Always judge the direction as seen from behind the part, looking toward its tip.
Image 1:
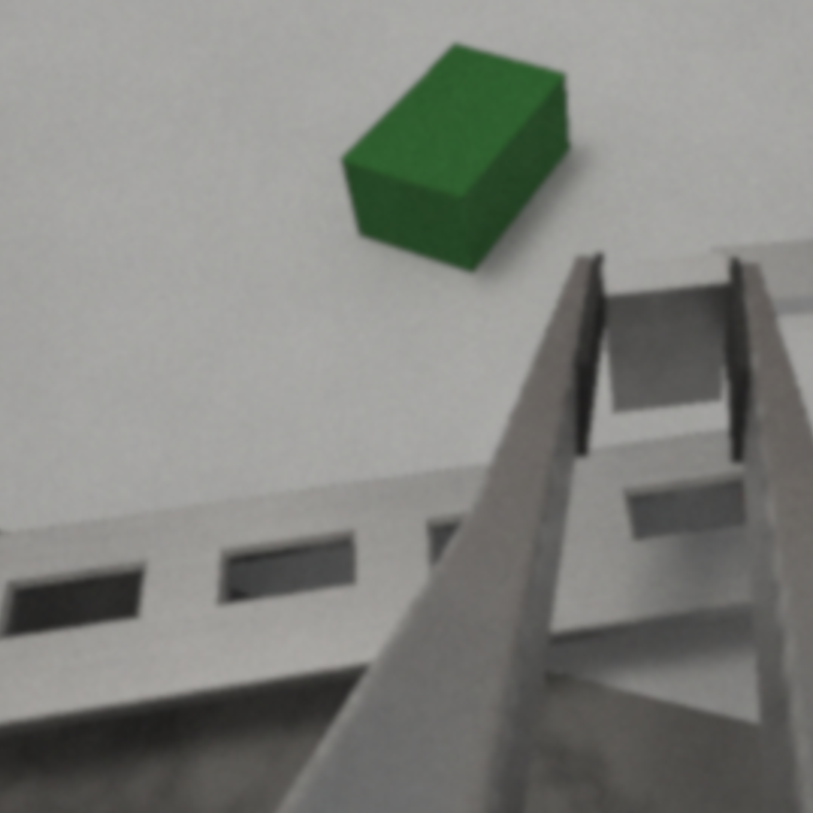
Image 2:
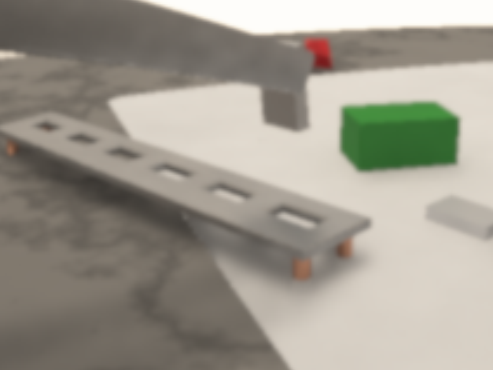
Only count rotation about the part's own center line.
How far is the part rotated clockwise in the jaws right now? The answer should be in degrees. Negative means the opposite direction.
-10
